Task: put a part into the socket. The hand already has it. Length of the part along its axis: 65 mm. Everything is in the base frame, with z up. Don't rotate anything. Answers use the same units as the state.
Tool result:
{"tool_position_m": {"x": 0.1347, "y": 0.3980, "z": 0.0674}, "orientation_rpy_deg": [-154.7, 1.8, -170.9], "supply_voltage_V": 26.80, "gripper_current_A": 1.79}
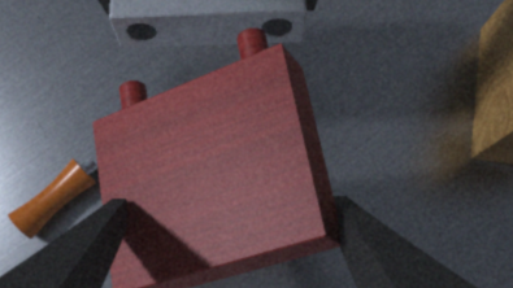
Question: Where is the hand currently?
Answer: {"x": 0.1347, "y": 0.3980, "z": 0.0674}
